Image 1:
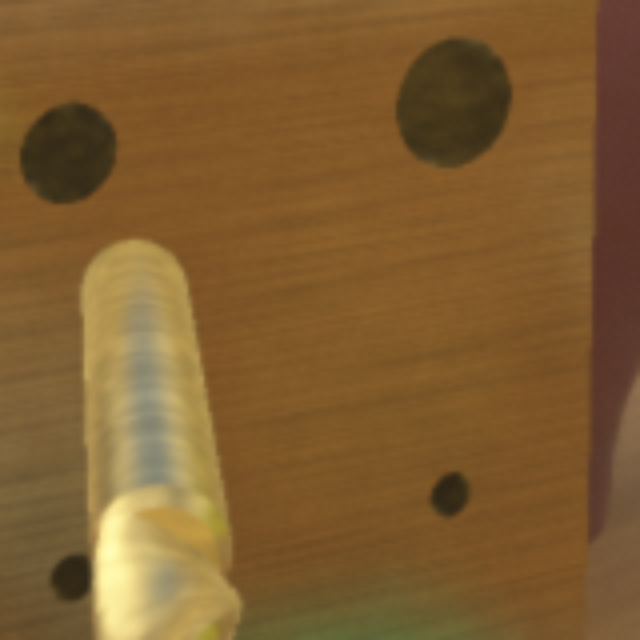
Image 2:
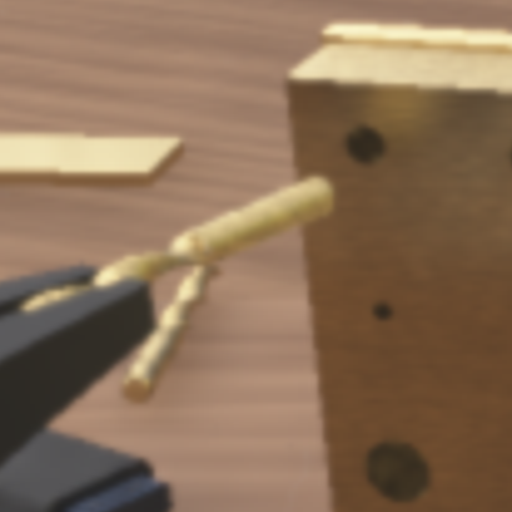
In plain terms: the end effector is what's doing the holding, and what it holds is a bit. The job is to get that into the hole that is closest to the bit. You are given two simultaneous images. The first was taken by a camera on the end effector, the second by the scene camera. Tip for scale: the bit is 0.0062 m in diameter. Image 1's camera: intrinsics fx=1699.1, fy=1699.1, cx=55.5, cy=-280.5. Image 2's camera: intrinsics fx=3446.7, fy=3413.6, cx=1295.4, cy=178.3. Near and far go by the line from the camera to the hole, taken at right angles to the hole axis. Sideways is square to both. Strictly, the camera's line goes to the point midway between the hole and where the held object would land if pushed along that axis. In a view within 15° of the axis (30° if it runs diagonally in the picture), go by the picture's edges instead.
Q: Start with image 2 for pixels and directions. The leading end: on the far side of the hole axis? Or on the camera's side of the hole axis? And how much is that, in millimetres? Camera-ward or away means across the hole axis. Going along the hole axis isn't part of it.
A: far side, 3.0 mm
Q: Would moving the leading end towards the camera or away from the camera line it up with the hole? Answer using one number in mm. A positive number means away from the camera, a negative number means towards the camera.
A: -3.0
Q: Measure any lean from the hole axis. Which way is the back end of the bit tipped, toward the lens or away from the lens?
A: Away from the lens
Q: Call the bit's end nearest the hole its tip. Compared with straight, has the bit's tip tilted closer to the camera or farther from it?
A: Closer to the camera.
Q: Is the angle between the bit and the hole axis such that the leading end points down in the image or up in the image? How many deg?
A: down, 12°
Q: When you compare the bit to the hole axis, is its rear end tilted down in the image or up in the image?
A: up
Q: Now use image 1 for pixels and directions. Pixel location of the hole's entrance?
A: (69, 153)
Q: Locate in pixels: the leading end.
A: (134, 286)
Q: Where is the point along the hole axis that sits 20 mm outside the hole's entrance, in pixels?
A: (190, 267)
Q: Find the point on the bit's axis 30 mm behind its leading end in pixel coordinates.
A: (165, 593)
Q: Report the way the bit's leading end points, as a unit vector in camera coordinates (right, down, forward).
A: [0.00, -0.09, 1.00]
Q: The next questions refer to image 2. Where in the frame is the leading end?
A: (322, 193)
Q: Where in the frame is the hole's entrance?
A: (365, 145)
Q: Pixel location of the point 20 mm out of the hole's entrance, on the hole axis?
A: (313, 188)
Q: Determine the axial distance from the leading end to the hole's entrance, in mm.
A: 14.5 mm
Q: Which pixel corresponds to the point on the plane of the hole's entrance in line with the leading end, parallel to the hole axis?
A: (359, 162)
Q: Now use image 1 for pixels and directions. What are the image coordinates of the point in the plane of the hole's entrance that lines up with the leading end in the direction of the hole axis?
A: (52, 201)
